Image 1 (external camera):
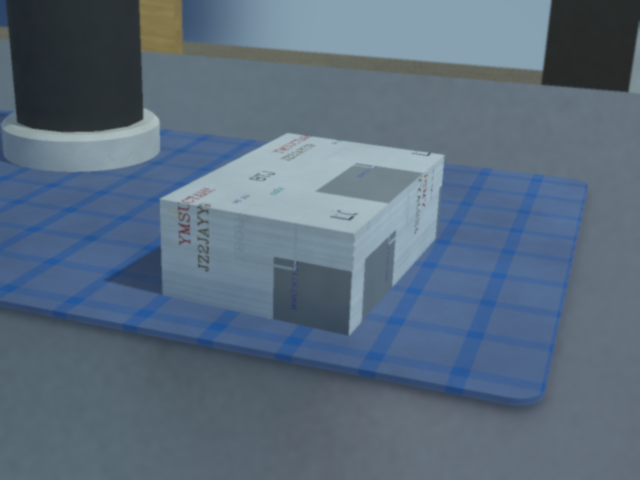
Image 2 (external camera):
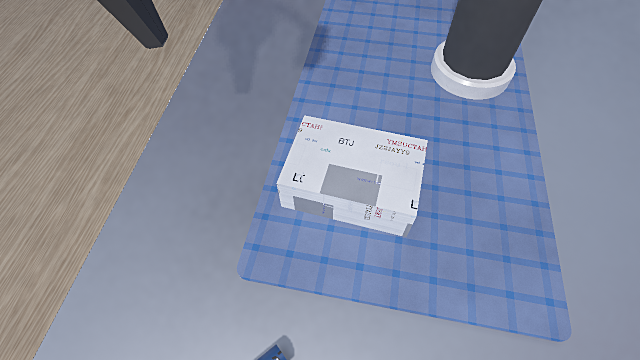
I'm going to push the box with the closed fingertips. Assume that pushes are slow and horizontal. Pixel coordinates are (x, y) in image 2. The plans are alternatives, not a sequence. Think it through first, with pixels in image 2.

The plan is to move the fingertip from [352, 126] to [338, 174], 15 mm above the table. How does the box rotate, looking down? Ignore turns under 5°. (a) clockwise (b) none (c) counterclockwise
Center of mass: [353, 173]
Looking along the push, its line passes 14 mm right of the center of mass.
Pushing on the right turns it counterclockwise.
Answer: c

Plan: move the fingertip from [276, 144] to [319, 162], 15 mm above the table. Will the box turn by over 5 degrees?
Center of mass: [353, 173]
The line of the push goes through the center of mass.
That leaves almost no lever to turn it.
Answer: No.
